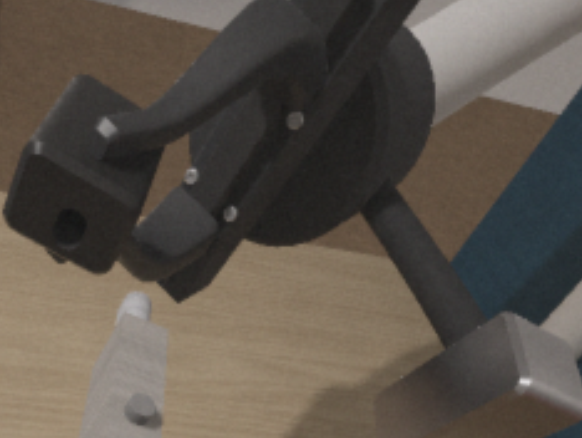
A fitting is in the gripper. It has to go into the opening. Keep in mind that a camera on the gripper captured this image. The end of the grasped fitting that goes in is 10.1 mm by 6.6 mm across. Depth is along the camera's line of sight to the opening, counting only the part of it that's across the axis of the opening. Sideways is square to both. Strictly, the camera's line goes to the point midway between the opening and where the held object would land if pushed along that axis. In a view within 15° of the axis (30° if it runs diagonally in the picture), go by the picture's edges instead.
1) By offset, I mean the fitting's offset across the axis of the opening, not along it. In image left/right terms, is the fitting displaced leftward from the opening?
No
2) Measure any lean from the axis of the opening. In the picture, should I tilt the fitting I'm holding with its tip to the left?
No
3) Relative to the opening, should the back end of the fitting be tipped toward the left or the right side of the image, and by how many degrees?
Toward the left side, 6 degrees
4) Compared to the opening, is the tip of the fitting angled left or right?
Left.
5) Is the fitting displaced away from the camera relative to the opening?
Yes
